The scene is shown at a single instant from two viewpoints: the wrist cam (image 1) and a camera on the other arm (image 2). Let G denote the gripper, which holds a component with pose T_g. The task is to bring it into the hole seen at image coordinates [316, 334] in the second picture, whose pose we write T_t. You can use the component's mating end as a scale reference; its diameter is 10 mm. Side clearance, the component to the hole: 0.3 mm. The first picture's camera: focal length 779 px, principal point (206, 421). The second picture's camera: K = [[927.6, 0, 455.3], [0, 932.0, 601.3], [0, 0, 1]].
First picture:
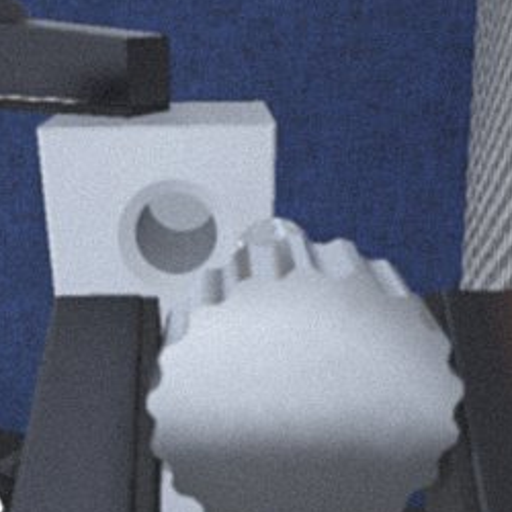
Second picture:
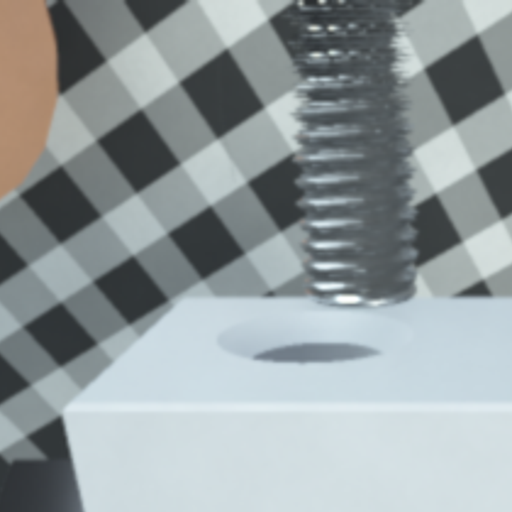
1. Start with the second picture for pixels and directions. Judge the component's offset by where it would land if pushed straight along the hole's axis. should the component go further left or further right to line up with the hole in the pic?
further left

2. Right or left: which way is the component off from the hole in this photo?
It's off to the right.
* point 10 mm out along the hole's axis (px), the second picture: (305, 188)
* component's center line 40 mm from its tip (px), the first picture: (299, 396)
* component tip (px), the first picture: (272, 255)
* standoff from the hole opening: 0.2 mm
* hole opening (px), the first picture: (175, 238)
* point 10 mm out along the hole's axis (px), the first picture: (171, 261)
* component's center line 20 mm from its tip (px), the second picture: (348, 17)

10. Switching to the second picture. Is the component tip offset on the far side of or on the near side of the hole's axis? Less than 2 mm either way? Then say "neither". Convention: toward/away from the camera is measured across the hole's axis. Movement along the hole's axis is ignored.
far side
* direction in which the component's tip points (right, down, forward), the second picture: [-0.01, 0.85, 0.52]

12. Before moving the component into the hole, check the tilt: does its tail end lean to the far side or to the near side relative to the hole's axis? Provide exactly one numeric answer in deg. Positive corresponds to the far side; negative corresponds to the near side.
-1
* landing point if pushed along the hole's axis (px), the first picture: (272, 255)
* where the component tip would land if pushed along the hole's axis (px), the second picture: (361, 296)
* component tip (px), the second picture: (361, 294)
